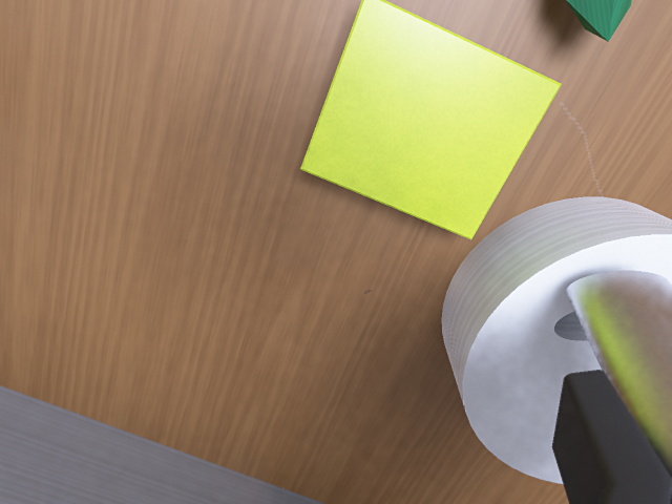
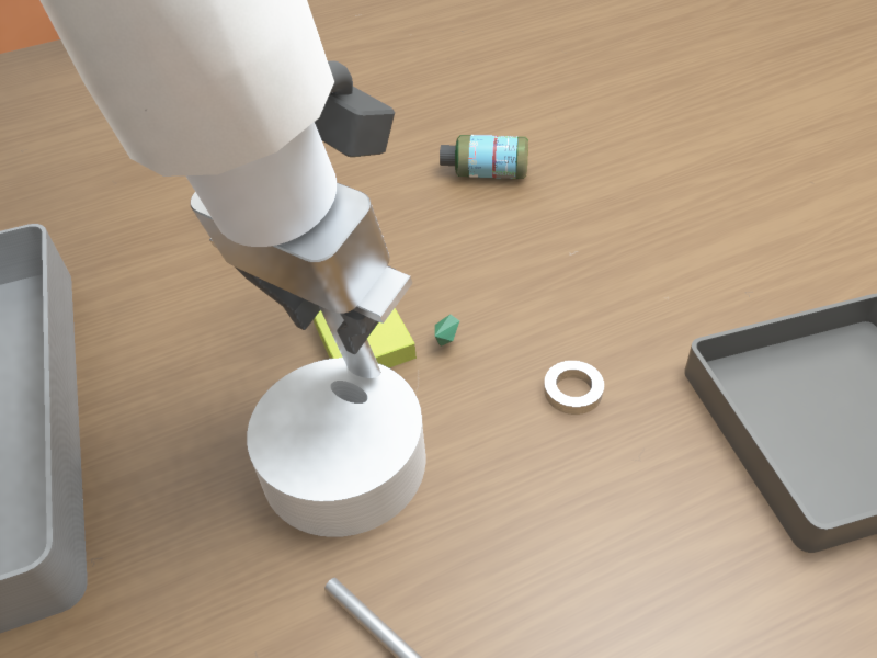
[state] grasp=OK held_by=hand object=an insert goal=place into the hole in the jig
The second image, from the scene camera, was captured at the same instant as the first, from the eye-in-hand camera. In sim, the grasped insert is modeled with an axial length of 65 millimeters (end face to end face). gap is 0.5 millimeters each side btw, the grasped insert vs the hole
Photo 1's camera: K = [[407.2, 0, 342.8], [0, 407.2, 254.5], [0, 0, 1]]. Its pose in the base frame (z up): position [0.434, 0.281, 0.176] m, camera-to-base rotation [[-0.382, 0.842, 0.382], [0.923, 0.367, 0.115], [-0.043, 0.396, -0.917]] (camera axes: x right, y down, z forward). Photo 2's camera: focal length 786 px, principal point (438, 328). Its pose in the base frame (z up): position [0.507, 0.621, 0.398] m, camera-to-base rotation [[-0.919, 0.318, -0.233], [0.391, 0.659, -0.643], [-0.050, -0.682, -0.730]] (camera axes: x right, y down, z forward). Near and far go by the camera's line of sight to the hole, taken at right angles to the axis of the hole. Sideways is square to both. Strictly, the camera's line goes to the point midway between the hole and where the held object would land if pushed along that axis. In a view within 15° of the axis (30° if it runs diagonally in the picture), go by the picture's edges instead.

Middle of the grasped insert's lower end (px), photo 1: (616, 288)
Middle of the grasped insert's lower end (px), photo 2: (364, 369)
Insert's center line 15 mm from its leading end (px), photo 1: (642, 327)
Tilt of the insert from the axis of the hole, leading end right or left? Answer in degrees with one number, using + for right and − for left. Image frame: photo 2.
9.7
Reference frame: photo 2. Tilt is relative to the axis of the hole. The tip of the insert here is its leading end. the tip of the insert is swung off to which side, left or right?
right
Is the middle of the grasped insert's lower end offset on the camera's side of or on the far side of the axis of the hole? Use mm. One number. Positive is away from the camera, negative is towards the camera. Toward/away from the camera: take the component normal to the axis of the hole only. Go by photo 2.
9
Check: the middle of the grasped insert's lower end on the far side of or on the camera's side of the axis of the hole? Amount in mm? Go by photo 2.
Far side, 9 mm
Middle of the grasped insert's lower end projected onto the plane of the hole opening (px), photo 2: (365, 375)
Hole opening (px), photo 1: (599, 322)
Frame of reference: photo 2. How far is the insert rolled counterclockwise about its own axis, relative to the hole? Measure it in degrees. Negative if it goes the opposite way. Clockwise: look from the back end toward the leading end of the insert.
0.0
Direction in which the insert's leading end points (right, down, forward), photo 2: [0.23, 0.70, 0.67]
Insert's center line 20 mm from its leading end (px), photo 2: (352, 342)
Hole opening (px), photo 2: (349, 391)
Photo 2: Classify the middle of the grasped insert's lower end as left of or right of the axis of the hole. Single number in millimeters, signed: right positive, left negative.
10
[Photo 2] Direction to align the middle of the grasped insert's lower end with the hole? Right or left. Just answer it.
Left
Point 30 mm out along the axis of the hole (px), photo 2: (340, 353)
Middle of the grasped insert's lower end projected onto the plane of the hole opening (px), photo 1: (604, 278)
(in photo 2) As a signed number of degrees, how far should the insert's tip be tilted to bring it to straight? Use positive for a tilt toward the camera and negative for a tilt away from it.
-5.3°
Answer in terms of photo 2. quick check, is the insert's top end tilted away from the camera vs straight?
yes
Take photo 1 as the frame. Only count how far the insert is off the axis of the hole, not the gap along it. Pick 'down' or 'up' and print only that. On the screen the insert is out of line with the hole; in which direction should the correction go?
down
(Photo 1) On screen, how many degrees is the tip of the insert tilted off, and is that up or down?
10.3°, up
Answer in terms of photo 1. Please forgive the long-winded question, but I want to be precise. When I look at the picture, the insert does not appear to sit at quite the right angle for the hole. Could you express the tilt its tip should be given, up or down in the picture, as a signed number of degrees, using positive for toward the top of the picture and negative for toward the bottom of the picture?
-10.3°
